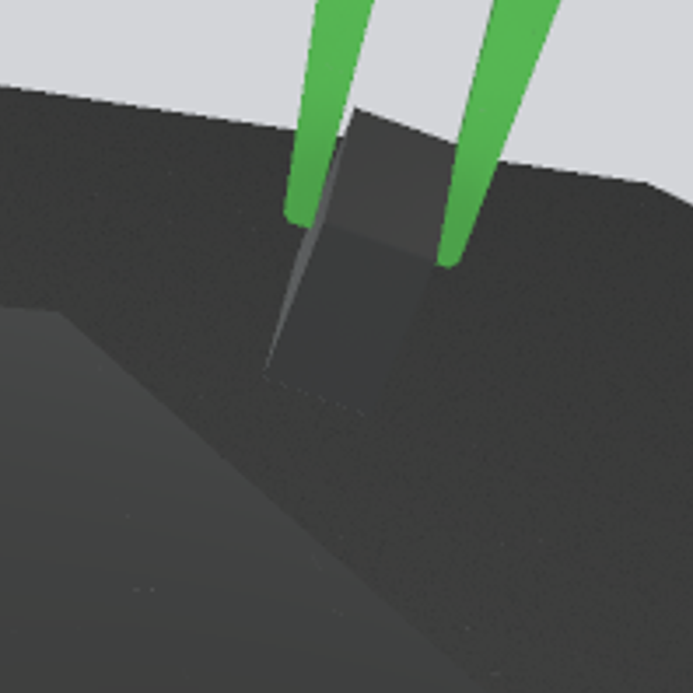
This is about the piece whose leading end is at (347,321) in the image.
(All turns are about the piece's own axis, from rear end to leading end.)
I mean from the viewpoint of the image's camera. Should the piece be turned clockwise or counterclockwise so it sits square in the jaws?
Counterclockwise
